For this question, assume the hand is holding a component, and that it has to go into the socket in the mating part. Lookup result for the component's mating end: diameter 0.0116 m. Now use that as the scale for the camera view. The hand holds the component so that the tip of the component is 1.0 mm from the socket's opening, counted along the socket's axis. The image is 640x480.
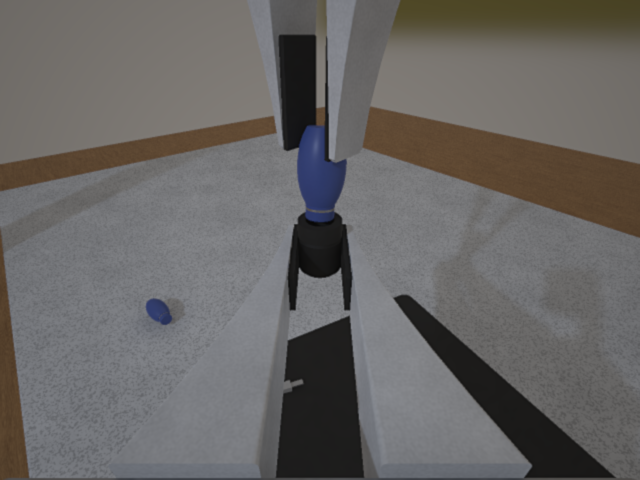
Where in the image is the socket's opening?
[319, 219]

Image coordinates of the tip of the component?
[319, 217]

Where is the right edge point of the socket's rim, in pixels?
[334, 219]

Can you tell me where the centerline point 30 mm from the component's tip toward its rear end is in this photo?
[322, 140]

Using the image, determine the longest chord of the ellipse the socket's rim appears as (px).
29 px

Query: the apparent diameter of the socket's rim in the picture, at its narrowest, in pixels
14 px

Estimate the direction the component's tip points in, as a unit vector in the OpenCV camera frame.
[-0.04, 0.92, 0.39]

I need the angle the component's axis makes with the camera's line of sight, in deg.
71.0 deg

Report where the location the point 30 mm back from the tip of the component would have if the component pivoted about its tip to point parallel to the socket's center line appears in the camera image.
[319, 143]

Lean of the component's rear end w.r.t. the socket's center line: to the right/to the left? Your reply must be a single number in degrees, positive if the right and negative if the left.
+2.2

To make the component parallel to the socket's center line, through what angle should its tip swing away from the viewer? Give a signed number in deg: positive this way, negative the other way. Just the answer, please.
+8.7
